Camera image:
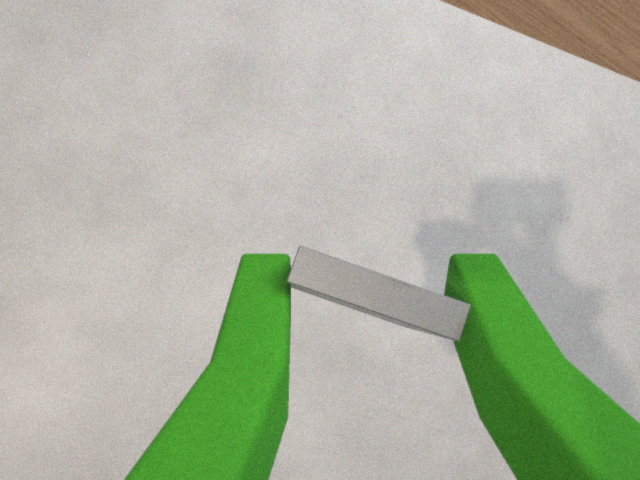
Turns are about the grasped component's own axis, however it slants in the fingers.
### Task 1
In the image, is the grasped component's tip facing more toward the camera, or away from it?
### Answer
Away

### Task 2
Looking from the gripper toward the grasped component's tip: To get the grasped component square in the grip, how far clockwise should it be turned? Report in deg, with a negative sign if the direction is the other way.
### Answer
-19
